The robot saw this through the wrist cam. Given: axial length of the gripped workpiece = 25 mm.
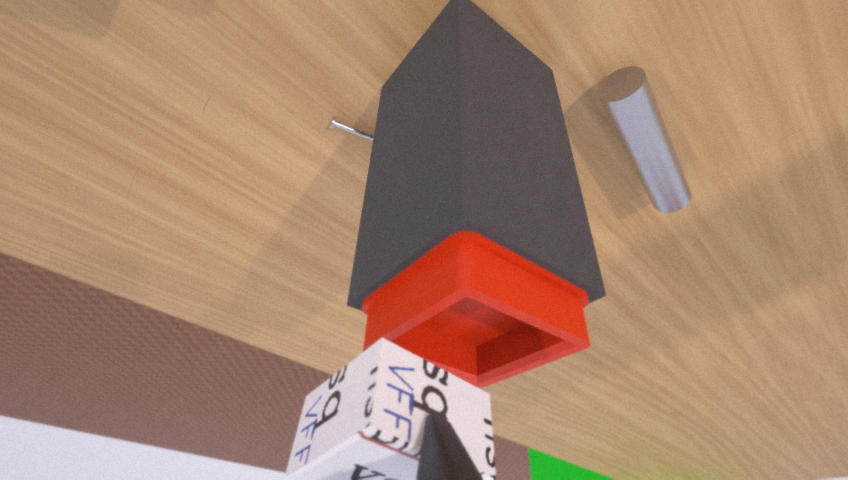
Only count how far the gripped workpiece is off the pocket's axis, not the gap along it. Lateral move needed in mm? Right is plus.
22 mm
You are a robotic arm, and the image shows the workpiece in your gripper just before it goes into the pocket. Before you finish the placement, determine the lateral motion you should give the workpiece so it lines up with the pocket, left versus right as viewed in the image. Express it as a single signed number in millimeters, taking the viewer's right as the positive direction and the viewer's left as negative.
+22 mm
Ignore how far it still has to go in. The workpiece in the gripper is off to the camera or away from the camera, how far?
Away from the camera, 1 mm.
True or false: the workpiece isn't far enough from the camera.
False
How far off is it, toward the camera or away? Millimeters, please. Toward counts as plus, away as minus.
-1 mm
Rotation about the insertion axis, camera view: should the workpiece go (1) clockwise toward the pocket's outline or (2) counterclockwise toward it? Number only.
2
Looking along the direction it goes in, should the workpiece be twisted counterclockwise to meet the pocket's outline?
Yes.
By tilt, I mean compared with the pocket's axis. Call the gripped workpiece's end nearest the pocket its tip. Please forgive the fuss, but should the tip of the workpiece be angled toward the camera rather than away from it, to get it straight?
Yes
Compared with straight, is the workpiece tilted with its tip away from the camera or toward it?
It's tilted with its tip away from the camera.
